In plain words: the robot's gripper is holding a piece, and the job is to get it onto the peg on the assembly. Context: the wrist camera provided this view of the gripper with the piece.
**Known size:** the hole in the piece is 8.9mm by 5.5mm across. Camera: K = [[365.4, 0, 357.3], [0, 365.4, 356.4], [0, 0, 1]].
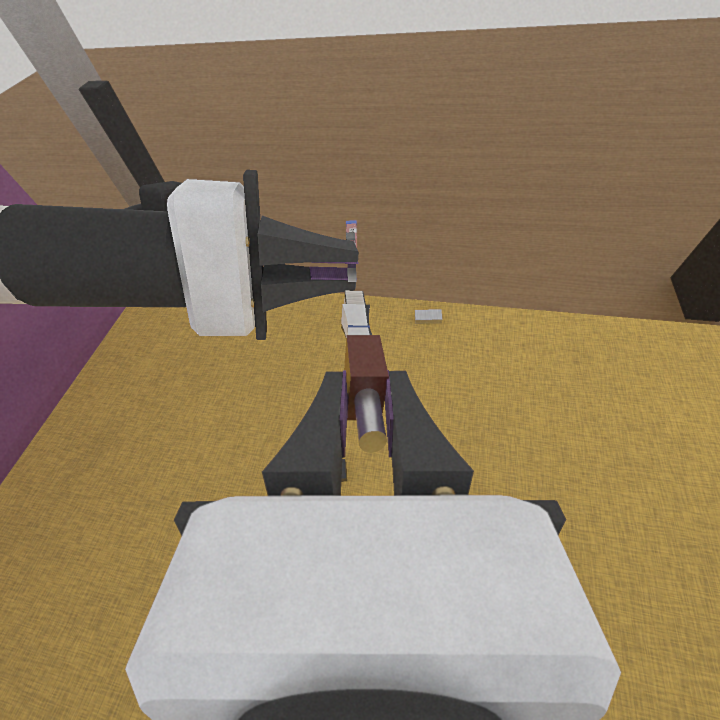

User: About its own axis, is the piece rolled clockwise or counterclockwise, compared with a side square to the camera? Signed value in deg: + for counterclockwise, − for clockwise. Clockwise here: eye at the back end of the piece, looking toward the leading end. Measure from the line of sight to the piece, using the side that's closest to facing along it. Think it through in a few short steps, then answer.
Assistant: Across its leading end, its midline runs from [344, 301] to [362, 302]
Square to the camera, that would run from [344, 303] to [362, 300]
So it's rolled about 11° clockwise
Final answer: -11
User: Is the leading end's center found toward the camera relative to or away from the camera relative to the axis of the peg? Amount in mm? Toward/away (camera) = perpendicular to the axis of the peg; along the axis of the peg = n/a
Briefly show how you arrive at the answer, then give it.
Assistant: Leading end at [353, 301], peg at [352, 275]
Gap along the axis ≈ 22.7 mm
Pushed straight on, it lands at [353, 283]
Its miss has a component of 8.5 px away from the camera
Scale that way ≈ 1.66 px/mm
Offset = 8.5 / 1.66 = 5.1 mm
Final answer: Away, 5.1 mm
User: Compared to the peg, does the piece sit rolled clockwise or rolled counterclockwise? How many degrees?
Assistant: Clockwise, 5 deg
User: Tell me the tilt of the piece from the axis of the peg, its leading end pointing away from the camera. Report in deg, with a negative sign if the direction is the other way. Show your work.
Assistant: If it were straight, the piece would be seen about 27° from end-on
It's seen about 31° from end-on
Its back end leans 31 - 27 = 4° away from the camera, so its leading end points toward the camera
Final answer: -4
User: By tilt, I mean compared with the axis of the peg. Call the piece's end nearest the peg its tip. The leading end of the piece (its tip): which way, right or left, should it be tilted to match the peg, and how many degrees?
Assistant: Right, 4°
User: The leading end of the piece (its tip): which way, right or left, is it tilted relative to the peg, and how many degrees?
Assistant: Left, 4°
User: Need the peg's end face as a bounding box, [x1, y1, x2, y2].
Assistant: [347, 267, 356, 282]
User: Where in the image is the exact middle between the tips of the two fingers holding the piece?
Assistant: [366, 388]
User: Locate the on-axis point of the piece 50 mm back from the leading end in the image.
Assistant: [362, 364]
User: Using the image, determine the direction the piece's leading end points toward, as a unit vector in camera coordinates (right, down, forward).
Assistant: [-0.08, -0.63, 0.77]
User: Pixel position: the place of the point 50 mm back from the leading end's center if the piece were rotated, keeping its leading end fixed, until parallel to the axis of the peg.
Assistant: [354, 357]
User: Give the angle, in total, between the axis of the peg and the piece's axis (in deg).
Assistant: 5 deg
